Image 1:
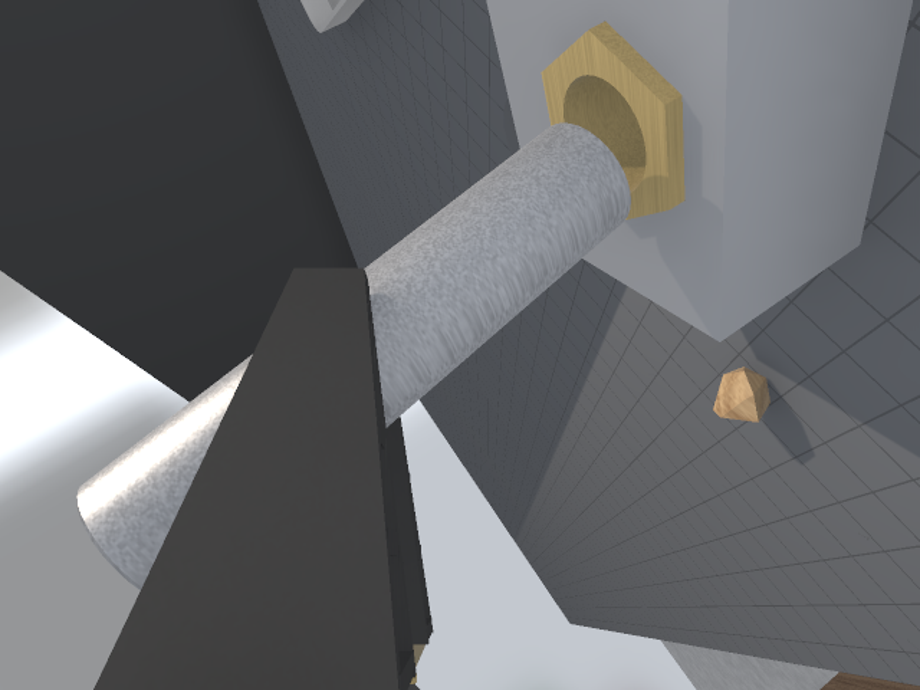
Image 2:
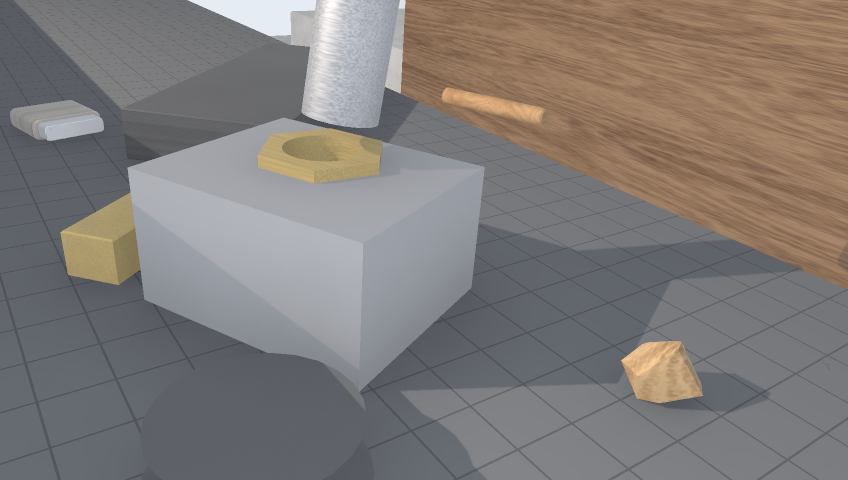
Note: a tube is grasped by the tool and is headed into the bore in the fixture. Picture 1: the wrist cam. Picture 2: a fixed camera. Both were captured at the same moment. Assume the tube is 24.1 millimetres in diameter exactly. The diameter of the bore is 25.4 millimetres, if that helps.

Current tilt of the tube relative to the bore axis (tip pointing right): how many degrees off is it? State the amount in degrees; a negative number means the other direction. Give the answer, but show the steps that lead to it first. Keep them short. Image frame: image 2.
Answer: Tip at [340, 117]
30 mm back along its center line: [355, 18]
If it were straight, that would be at [341, 17]
The difference has a component of 14.1 px right
At about 3.41 px/mm, that's 14.1 / 3.41 = 4.1 mm
Its tail end leans asin(4.1 / 30) = 8° that way, so its tip points left
So: -8
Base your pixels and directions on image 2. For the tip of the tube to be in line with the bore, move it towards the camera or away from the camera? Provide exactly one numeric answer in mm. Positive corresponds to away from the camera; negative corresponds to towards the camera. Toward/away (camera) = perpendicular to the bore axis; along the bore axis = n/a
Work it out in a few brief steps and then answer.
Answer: Image 2: tip at [340, 117], bore at [323, 147]
Image 1: tip at [582, 178], bore at [602, 137]
Let g be the gap along the axis, d the offset away from image 2's camera, and s the offset to the right in image 2
s ≈ 5.3 mm
In image 2 it looks 9.5 mm out along the axis: 0.95 g + 0.32 d = 9.5
In image 1 it looks 6.6 mm out along the axis: 0.84 g - 0.54 d - 0.05 s = 6.6
Solving: g = 9.4 mm, d = 1.9 mm
So: -1.9
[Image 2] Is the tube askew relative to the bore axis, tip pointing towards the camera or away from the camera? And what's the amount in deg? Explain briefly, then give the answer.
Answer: If it were straight, the tube would be seen about 74° from end-on
It's seen about 79° from end-on
Its tail end leans 79 - 74 = 5° away from the camera, so its tip points towards the camera
So: 5° towards
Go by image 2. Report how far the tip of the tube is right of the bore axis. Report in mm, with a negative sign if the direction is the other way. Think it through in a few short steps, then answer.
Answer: Tip at [340, 117], bore at [323, 147]
Gap along the axis ≈ 9.4 mm
Pushed straight in, it lands at [339, 146]
Its miss has a component of 16.9 px right
Scale that way ≈ 3.19 px/mm
Offset = 16.9 / 3.19 = 5.3 mm
So: 5.3
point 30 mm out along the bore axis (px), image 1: [482, 206]
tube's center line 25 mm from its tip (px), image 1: [493, 251]
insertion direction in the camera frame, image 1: [0.83, -0.52, 0.20]
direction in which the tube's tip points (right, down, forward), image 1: [0.73, -0.63, 0.26]
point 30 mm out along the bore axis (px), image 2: [323, 50]
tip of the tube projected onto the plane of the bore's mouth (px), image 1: [618, 157]
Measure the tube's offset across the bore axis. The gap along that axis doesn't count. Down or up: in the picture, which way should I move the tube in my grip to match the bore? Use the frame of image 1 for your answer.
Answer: up
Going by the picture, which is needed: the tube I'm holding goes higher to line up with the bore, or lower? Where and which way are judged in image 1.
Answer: higher
